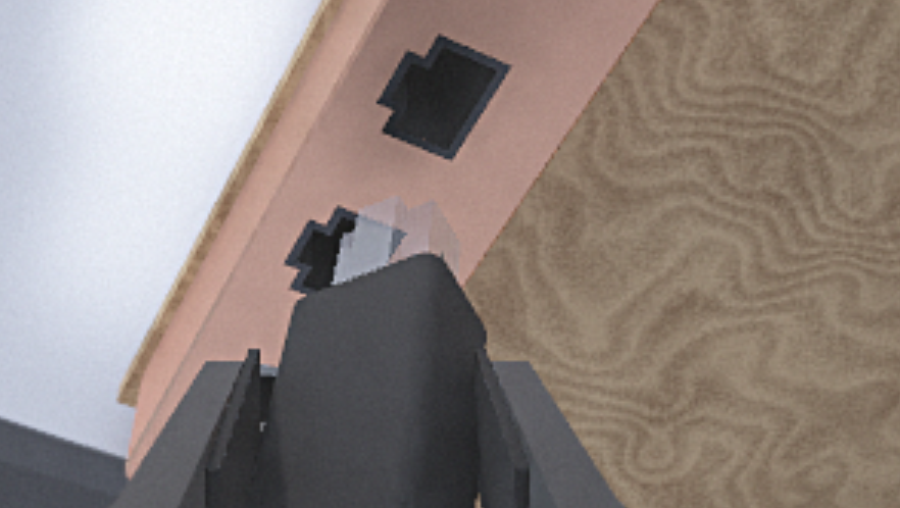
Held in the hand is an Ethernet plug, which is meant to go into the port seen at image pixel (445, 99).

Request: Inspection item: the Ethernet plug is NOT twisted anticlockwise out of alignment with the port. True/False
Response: True
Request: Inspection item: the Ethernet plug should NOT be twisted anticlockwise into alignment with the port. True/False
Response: False
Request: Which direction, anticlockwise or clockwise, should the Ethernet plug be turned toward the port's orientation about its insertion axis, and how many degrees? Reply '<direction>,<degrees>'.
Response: anticlockwise,35
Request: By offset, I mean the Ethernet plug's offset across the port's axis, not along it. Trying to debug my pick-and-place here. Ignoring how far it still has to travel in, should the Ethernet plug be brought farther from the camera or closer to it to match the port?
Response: Closer
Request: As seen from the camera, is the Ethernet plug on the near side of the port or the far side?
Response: far
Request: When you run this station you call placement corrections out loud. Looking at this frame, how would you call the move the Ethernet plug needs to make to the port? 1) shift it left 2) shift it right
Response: 2
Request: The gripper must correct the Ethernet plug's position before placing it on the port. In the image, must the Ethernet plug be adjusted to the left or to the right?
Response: To the right
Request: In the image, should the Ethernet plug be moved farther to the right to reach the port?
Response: Yes
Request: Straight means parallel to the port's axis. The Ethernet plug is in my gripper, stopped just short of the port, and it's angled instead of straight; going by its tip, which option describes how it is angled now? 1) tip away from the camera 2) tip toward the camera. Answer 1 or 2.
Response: 1
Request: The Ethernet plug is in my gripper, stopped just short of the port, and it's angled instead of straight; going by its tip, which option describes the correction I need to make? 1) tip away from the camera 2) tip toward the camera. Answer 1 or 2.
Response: 2
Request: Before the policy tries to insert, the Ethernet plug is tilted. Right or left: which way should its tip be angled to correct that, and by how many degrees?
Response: Left, 6 degrees
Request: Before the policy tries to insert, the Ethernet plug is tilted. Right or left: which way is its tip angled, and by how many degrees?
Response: Right, 6 degrees
